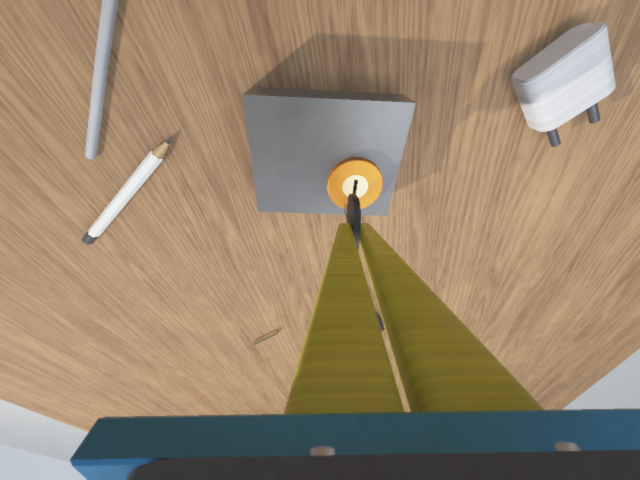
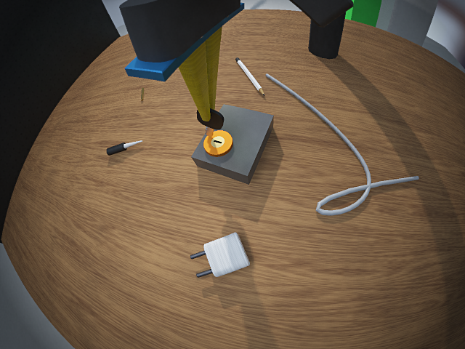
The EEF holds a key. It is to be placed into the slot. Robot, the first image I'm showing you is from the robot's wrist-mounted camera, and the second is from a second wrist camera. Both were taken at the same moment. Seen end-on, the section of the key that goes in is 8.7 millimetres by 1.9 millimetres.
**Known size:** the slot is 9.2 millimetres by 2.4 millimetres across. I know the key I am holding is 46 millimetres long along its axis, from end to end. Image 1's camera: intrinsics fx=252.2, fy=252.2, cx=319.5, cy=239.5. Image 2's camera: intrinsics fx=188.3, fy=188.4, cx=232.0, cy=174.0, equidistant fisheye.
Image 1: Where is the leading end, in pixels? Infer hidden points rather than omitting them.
[345, 206]

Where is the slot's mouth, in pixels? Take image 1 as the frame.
[355, 187]

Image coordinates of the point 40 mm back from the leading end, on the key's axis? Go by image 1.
[354, 228]

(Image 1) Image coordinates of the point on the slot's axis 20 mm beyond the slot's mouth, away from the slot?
[359, 205]

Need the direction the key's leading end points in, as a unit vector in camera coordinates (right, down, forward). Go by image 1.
[-0.01, -0.37, 0.93]

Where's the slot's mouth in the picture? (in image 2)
[217, 141]

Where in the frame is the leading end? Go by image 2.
[208, 135]

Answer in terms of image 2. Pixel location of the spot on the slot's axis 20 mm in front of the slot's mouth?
[213, 130]

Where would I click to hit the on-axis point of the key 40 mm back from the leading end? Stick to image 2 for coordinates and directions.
[210, 113]

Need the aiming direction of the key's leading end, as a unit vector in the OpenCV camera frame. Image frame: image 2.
[-0.14, 0.32, 0.94]

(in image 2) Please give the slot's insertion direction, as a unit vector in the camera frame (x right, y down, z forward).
[0.14, 0.43, 0.89]

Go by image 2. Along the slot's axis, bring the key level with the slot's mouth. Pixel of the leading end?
[209, 135]

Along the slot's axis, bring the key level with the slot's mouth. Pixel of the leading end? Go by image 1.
[345, 206]

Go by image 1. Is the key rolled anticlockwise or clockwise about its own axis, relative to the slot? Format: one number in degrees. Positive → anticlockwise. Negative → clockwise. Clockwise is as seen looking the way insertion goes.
2

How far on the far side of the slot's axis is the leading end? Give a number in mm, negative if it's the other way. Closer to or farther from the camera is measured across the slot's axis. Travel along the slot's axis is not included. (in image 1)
11.3

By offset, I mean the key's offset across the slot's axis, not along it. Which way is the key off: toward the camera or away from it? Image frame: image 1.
Away from the camera, 11.3 mm.

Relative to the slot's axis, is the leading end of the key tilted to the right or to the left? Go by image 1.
Left

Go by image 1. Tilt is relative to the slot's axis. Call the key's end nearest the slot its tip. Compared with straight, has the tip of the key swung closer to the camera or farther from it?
farther

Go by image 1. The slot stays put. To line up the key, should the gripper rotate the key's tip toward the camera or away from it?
Rotate the tip 17° toward the camera.

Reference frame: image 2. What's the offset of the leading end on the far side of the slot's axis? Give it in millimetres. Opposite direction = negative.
12.1

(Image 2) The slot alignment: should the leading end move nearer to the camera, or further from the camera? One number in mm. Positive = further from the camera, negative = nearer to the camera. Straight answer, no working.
-12.1
